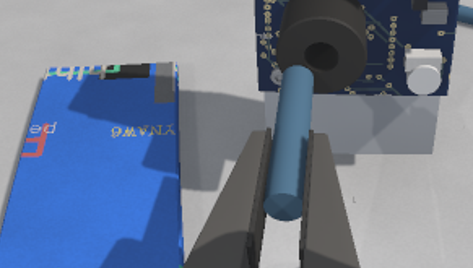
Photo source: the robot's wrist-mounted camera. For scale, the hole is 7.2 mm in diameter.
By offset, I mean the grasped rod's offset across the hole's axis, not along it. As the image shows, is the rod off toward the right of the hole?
No

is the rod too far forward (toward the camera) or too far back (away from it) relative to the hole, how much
too far back, 4.7 mm
